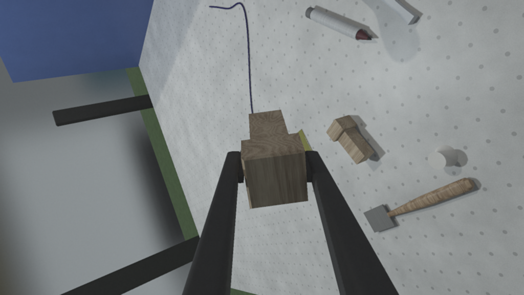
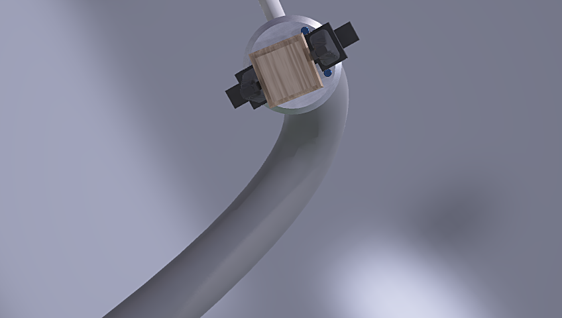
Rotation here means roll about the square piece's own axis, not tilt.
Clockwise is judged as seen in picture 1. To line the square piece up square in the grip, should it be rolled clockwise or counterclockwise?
Clockwise

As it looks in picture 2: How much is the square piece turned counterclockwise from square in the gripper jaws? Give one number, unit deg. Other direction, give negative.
-7
